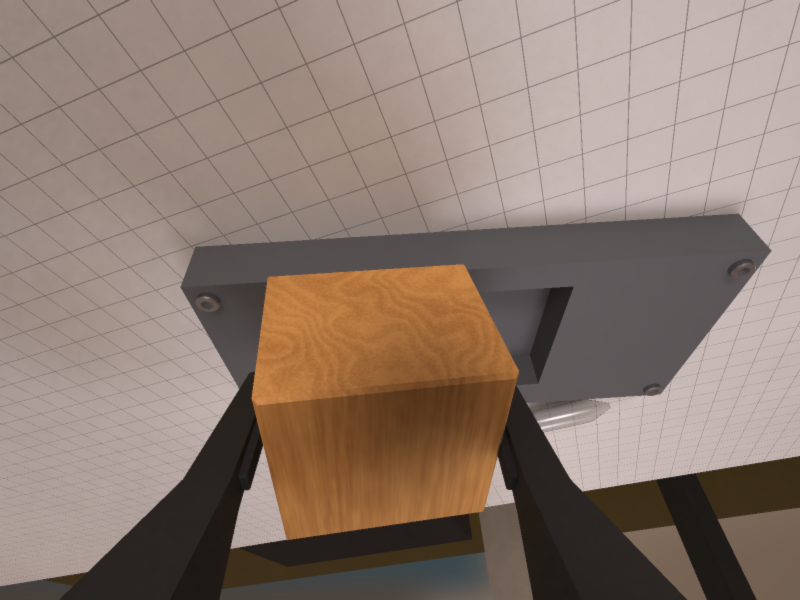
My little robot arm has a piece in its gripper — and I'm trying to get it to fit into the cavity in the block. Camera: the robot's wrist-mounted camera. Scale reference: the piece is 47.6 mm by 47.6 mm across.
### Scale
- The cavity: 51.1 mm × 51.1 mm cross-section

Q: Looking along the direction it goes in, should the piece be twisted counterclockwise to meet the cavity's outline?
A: Yes.
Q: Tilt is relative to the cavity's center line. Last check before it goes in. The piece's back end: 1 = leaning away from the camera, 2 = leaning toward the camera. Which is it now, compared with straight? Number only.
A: 2
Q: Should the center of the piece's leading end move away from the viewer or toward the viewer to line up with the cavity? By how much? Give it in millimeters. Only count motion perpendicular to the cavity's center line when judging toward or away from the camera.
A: away, 20 mm
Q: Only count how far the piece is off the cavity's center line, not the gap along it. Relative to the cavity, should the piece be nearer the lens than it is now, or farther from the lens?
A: Farther
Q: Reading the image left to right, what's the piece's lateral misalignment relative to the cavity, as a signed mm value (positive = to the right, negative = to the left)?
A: -30 mm
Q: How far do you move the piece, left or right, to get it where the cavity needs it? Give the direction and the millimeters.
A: 30 mm right
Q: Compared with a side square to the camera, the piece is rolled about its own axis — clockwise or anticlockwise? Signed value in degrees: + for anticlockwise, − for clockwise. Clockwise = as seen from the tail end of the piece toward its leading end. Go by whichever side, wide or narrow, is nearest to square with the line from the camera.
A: -6
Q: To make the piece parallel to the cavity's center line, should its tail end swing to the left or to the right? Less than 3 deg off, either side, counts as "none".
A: left
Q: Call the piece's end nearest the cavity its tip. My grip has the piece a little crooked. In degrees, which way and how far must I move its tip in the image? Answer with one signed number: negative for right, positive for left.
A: -7°
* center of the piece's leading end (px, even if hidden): [369, 341]
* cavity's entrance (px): [473, 346]
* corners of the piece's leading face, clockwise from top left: [272, 277], [459, 265], [444, 390], [294, 406]
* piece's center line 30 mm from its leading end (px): [384, 430]
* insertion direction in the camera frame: [-0.05, -0.75, 0.66]
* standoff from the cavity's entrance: 9 mm
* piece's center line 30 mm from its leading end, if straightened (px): [370, 446]
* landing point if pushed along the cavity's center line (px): [369, 317]
